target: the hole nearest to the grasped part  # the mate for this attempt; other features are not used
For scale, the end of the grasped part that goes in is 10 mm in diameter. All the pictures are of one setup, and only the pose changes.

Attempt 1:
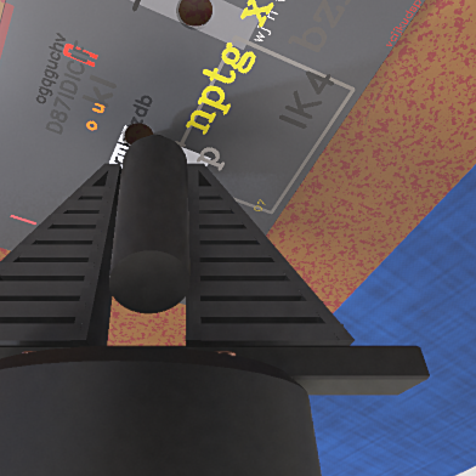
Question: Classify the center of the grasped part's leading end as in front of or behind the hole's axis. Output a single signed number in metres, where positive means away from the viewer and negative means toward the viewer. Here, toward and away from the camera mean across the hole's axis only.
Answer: 0.0017
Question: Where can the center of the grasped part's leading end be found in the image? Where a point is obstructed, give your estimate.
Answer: (155, 146)
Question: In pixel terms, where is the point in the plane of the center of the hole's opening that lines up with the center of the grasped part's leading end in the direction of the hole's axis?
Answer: (156, 144)

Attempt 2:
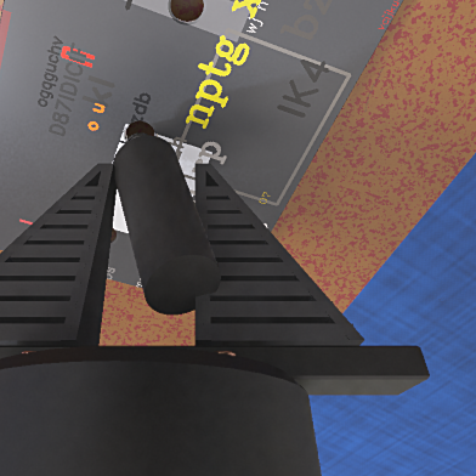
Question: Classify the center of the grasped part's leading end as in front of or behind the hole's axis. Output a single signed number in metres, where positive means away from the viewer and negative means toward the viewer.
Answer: 0.0016
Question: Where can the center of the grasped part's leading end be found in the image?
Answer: (139, 144)
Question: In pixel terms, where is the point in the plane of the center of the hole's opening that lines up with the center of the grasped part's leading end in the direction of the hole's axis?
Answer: (140, 139)

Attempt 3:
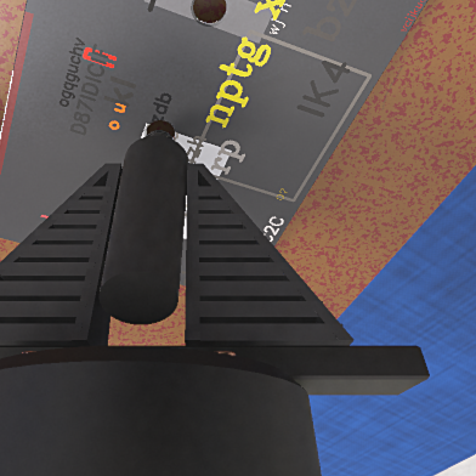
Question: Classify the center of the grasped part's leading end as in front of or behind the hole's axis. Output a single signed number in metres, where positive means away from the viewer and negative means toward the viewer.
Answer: 0.0001
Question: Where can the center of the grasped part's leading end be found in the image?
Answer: (159, 141)
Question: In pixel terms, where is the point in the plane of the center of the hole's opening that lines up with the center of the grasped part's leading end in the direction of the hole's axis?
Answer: (160, 134)

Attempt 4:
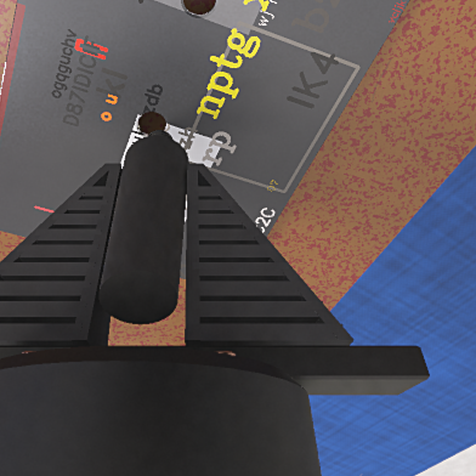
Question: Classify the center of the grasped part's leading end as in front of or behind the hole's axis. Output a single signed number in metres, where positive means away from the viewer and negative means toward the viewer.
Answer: 0.0016
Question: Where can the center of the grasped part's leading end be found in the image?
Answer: (159, 141)
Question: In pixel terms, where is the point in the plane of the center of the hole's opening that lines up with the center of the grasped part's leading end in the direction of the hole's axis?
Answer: (161, 130)

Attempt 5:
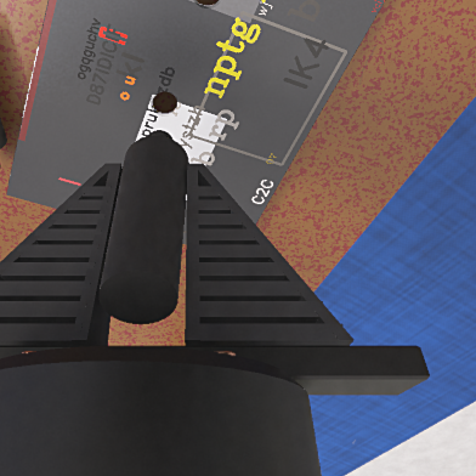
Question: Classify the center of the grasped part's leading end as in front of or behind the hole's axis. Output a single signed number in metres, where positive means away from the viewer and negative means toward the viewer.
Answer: 0.0000
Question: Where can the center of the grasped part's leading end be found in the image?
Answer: (159, 141)
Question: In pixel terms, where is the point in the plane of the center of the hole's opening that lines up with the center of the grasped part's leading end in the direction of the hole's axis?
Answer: (164, 103)

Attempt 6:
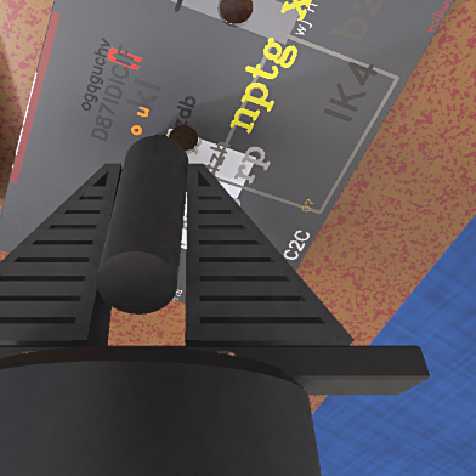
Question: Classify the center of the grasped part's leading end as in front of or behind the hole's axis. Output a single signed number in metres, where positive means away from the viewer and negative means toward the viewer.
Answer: 0.0032
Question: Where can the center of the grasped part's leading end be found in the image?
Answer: (160, 146)
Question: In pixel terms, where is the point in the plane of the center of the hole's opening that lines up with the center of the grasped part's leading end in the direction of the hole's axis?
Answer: (160, 145)

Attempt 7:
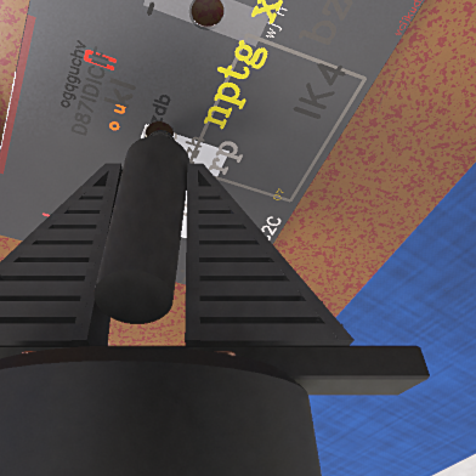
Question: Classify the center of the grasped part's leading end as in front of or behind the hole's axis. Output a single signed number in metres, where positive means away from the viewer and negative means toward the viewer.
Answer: -0.0017
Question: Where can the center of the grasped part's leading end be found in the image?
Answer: (161, 141)
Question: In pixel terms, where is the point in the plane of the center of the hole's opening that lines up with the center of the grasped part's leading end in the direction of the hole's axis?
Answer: (162, 131)
